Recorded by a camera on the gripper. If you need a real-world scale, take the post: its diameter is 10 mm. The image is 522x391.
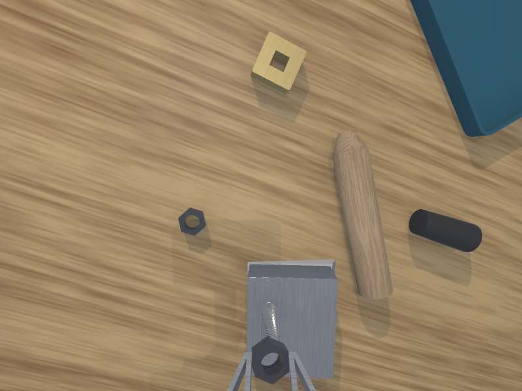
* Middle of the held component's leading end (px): [267, 354]
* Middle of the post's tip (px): [269, 345]
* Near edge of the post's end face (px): [269, 337]
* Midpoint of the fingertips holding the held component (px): [270, 356]
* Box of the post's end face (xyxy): [260, 337, 279, 354]
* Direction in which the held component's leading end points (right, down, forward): [-0.19, 0.01, 0.98]
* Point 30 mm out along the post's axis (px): [270, 390]
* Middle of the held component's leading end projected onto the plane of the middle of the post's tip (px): [267, 342]

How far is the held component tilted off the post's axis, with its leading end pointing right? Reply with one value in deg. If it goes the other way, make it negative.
-13

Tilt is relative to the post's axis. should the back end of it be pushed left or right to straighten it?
left

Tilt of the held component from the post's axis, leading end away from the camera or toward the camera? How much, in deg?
Away, 8°

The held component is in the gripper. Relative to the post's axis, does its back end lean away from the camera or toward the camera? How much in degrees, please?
Toward, 8°

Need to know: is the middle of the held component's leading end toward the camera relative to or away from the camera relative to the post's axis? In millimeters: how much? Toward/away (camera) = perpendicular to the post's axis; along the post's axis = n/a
Toward, 2.2 mm

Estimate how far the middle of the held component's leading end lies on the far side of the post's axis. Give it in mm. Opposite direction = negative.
-2.2

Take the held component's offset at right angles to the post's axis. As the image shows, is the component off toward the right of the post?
No

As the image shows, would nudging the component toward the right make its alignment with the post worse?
No
